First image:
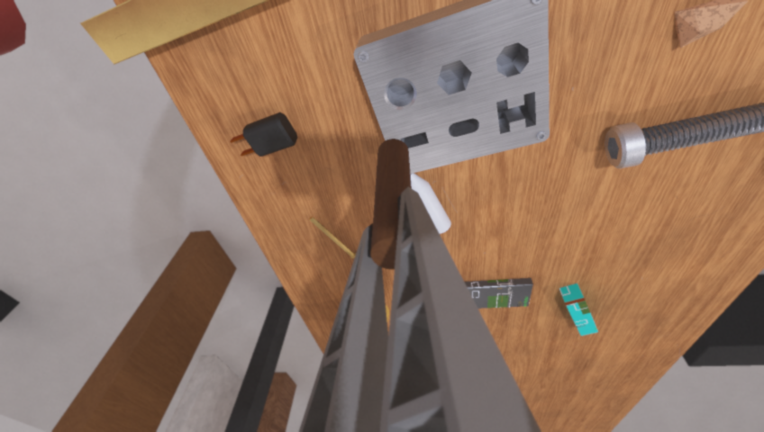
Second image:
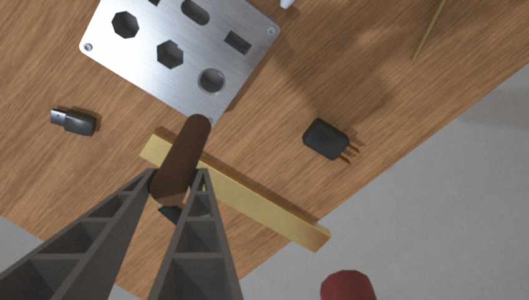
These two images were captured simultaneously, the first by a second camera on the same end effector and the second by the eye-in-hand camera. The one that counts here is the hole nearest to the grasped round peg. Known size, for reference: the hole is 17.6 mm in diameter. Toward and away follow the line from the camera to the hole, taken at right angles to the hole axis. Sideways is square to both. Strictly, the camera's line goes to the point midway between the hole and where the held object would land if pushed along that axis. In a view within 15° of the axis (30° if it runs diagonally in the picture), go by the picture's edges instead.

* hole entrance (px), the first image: (400, 94)
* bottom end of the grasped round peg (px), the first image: (393, 153)
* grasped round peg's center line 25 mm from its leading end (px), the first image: (393, 182)
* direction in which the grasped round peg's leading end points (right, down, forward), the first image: [0.00, -0.64, 0.77]
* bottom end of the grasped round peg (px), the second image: (198, 125)
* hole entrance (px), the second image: (211, 82)
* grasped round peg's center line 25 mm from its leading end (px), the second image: (189, 145)
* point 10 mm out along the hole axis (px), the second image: (210, 86)
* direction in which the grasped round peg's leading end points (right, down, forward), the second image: [0.03, -0.46, 0.89]
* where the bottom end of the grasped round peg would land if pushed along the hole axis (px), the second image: (211, 85)
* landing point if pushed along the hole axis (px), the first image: (397, 92)

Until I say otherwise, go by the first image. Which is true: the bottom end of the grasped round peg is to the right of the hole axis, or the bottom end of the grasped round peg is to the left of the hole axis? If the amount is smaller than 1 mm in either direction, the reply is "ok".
left

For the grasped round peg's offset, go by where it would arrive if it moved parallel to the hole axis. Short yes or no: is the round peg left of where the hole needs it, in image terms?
Yes

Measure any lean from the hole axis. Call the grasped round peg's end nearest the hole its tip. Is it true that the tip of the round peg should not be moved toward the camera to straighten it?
No

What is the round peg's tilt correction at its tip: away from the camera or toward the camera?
The tip needs 2.4° toward the camera.

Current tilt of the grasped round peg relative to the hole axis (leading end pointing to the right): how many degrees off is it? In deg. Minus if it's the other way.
-2.2
